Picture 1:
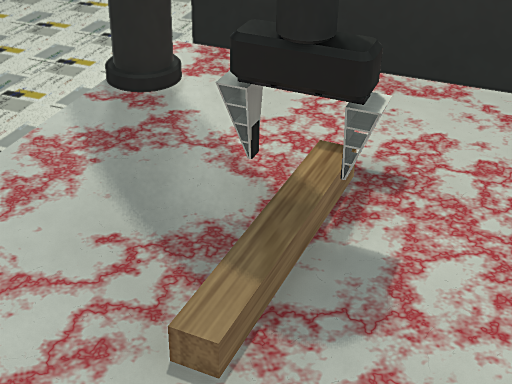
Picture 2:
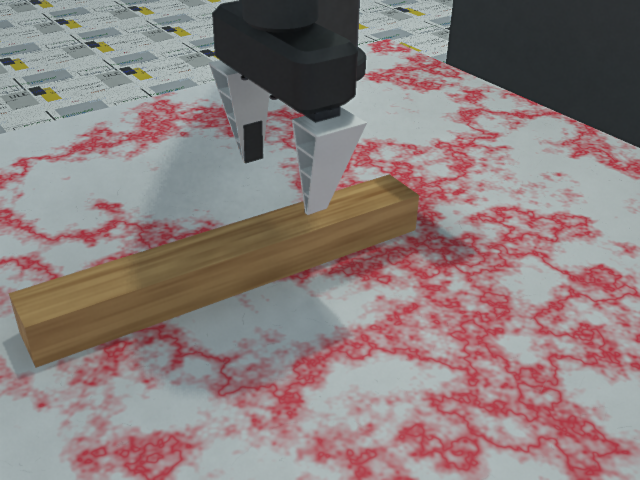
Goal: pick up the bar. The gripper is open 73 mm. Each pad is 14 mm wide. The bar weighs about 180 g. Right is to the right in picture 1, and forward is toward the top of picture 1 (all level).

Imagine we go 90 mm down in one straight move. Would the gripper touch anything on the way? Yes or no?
Yes
